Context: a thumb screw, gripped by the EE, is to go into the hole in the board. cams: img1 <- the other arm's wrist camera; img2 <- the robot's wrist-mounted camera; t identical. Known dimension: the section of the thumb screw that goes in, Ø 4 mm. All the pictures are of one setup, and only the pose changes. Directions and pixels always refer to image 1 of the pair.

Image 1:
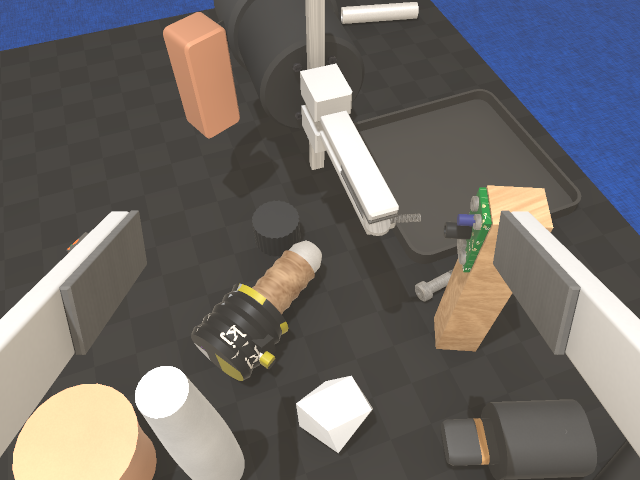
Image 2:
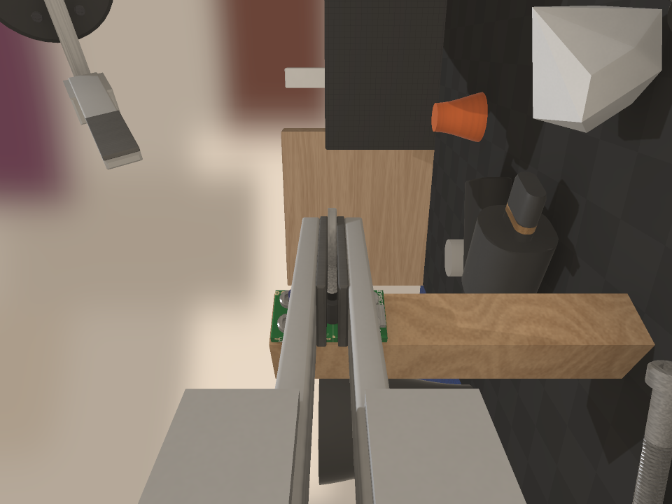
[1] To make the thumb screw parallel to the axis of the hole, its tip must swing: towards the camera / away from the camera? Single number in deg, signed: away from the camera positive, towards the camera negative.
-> -4
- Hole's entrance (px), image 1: (445, 229)
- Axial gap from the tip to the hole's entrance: 11 mm

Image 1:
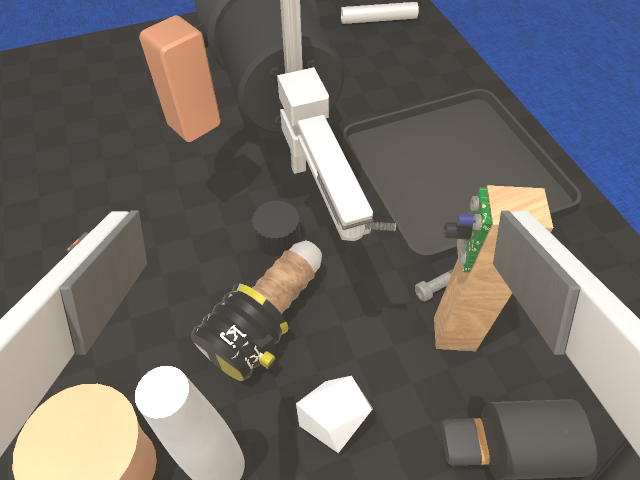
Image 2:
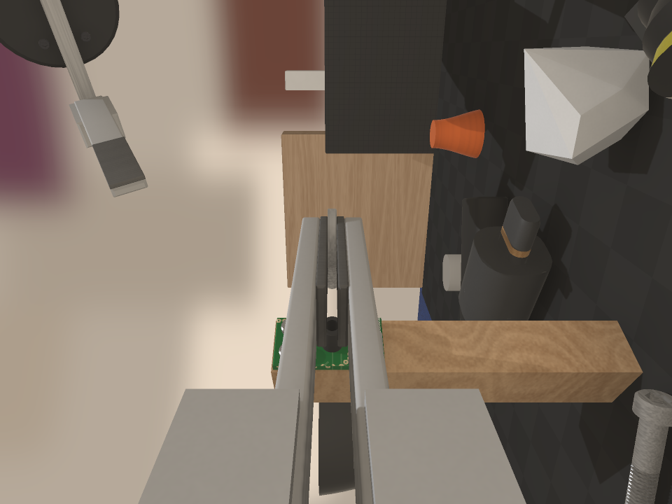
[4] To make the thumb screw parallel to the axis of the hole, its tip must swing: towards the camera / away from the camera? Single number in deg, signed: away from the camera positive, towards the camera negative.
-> 0
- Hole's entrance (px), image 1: (445, 229)
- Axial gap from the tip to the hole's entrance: 23 mm

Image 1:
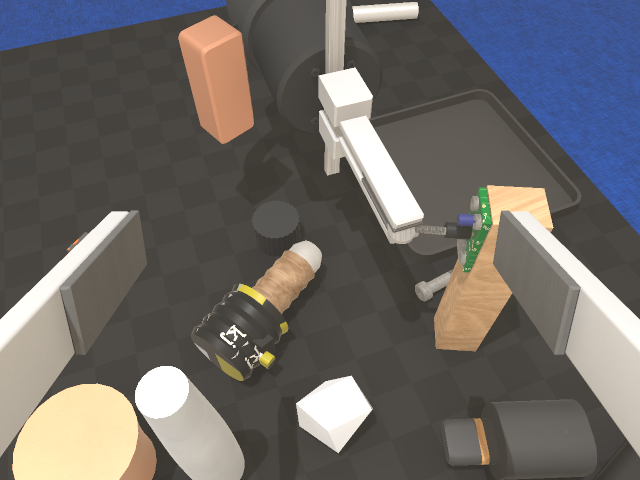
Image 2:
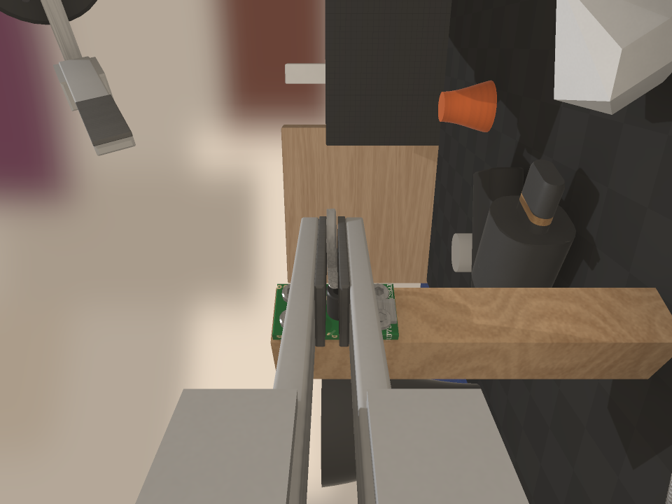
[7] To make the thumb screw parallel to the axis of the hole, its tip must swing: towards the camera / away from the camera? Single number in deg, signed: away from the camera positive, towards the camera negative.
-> -2
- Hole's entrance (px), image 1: (445, 229)
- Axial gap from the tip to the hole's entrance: 0 mm

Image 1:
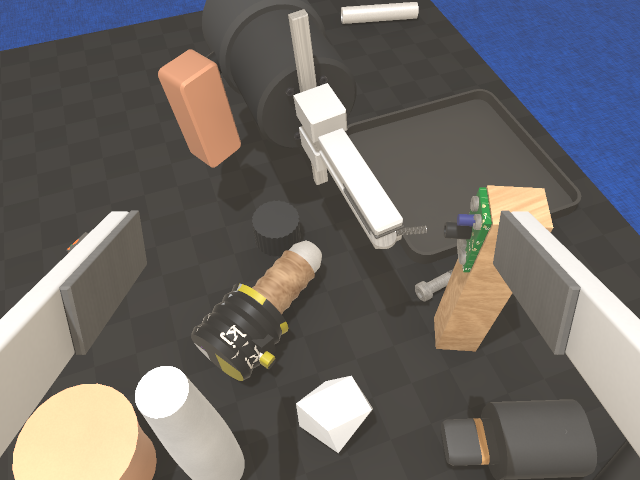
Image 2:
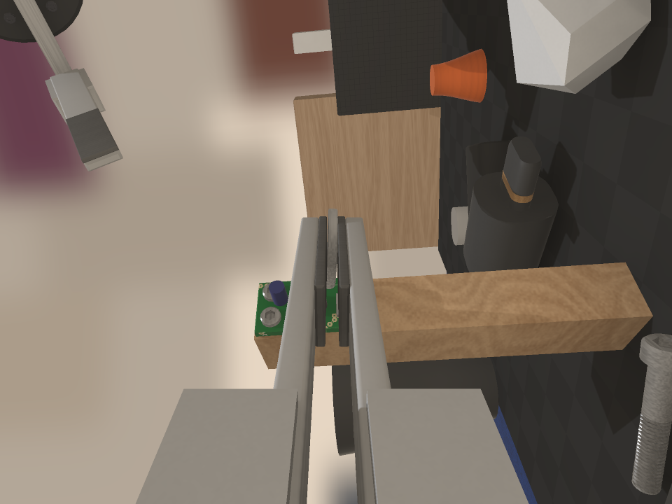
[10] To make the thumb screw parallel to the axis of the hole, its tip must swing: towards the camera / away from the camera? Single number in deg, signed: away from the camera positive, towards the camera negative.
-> 4
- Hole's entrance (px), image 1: (445, 229)
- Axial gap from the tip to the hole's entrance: 7 mm

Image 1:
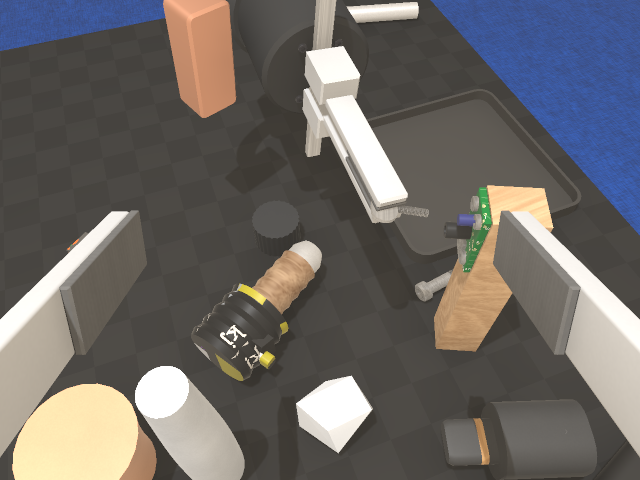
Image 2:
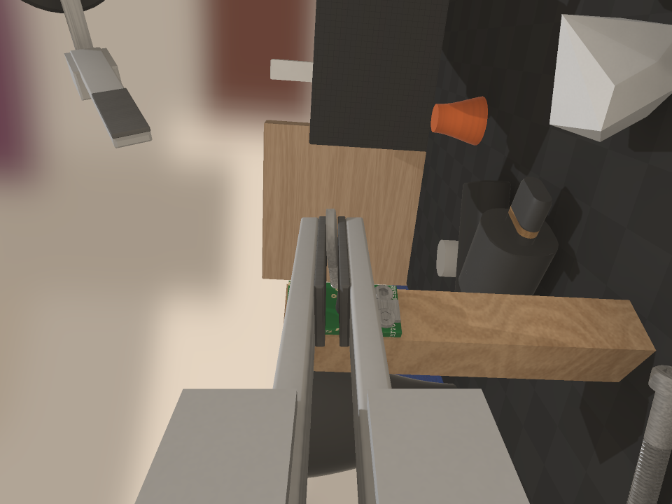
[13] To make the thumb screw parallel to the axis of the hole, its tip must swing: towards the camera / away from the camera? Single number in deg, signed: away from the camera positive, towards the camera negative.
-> -7
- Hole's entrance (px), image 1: (445, 229)
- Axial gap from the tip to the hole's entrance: 9 mm

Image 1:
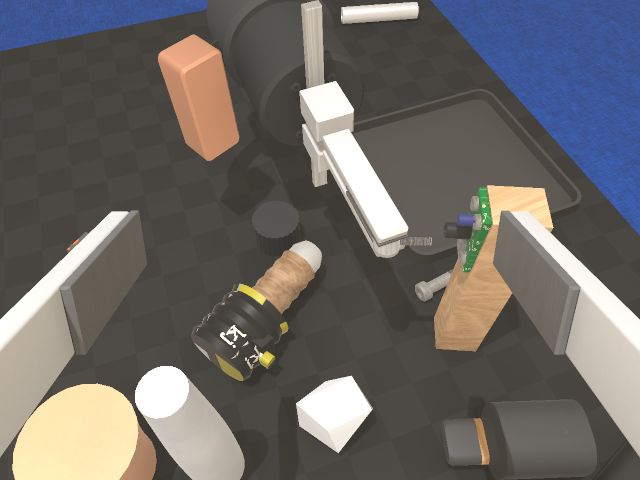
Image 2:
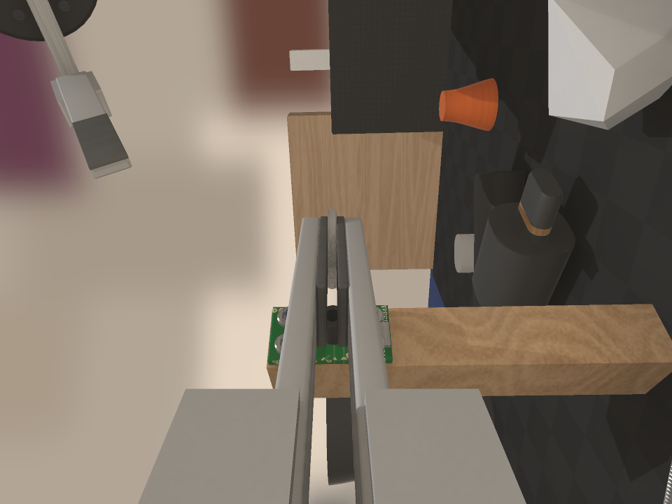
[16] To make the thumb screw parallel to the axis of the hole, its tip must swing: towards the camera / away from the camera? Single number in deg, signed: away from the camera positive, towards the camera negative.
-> 0
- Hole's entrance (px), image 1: (445, 229)
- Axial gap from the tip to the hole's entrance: 7 mm
